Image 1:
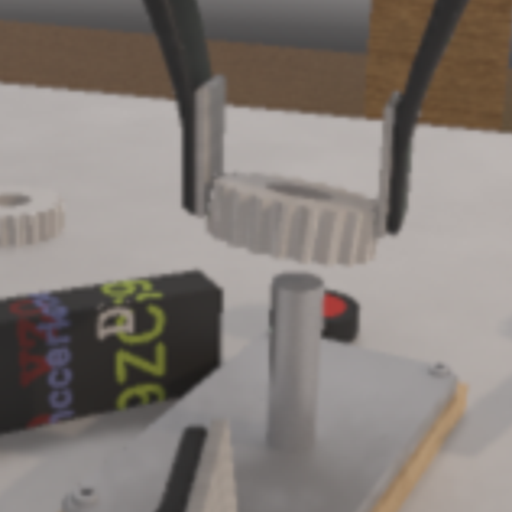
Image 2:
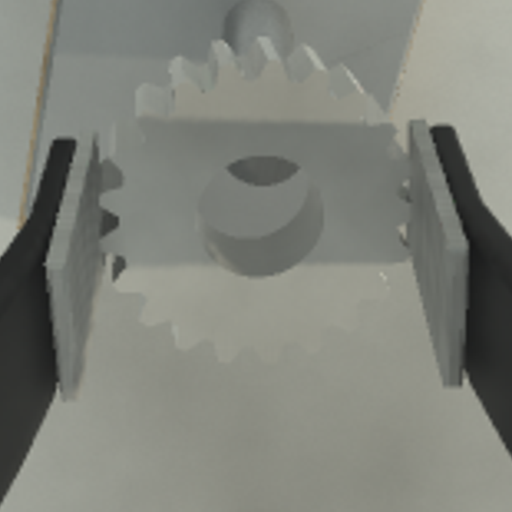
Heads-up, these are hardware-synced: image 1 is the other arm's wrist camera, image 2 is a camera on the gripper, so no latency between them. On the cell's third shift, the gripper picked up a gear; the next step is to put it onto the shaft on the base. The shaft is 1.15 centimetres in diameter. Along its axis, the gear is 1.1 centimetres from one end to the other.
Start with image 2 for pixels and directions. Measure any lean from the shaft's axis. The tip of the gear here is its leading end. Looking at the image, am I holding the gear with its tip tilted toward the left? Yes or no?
Yes

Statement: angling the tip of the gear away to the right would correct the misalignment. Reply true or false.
true

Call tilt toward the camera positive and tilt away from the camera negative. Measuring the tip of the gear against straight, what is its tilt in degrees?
-9.2°

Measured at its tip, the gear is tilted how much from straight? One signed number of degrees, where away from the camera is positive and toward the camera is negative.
+9.2°

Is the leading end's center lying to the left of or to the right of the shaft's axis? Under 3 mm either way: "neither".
neither
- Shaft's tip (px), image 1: (297, 281)
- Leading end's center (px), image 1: (290, 242)
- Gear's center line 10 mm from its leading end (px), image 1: (298, 197)
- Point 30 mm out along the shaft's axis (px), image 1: (303, 147)
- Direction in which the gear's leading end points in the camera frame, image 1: [-0.19, 0.95, 0.24]
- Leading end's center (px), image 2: (249, 182)
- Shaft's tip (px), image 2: (263, 147)
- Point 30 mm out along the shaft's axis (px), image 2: (270, 282)
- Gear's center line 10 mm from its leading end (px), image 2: (259, 213)
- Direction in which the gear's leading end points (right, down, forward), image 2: [-0.11, -0.22, 0.97]
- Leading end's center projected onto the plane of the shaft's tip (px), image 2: (249, 148)
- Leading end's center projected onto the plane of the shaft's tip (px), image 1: (289, 280)
